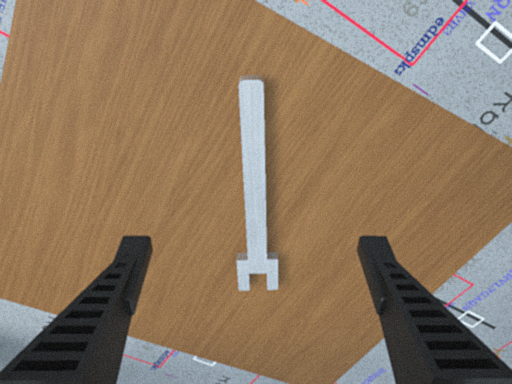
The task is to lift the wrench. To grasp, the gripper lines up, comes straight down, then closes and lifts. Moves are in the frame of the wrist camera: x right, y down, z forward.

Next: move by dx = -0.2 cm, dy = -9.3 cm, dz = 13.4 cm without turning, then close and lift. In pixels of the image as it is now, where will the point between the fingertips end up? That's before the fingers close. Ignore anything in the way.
[252, 76]

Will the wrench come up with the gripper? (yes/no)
no

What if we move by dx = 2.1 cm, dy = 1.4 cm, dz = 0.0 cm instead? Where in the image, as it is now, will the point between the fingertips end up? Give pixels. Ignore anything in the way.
[318, 286]

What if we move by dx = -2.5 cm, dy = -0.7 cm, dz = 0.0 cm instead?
[180, 223]

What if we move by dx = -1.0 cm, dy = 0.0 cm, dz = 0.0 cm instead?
[224, 243]

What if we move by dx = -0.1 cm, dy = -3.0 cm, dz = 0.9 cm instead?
[251, 156]
